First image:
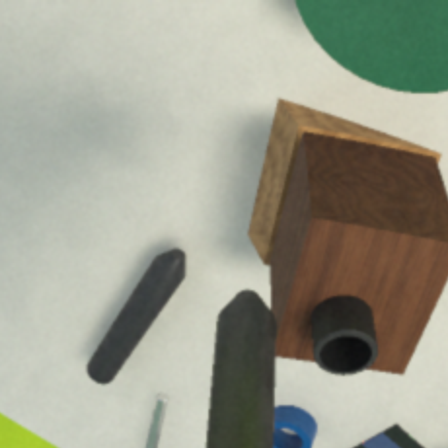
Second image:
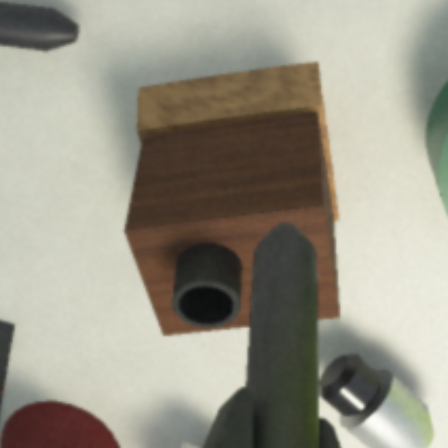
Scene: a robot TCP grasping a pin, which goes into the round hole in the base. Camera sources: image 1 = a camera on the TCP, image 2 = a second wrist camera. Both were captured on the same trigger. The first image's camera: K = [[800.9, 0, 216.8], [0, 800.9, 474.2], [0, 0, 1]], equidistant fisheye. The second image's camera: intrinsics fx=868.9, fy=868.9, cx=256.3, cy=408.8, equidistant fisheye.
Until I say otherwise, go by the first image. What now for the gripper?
Shift the pin 21 mm to the right and 29 mm away from the viewer. Then guide it straight in.
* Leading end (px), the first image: x=247, y=298
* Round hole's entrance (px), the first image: x=345, y=354
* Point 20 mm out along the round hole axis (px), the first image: x=352, y=418
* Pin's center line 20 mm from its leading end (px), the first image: x=243, y=370
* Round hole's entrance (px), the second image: x=206, y=305
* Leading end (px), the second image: x=285, y=232
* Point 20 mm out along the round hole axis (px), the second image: x=200, y=373
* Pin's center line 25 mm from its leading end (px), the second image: x=283, y=325
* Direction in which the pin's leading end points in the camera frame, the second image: [0.04, -0.78, 0.63]
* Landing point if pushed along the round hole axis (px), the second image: x=285, y=198
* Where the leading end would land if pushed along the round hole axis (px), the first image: x=247, y=266
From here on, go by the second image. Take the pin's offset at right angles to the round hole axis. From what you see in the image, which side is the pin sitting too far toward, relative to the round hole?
The right
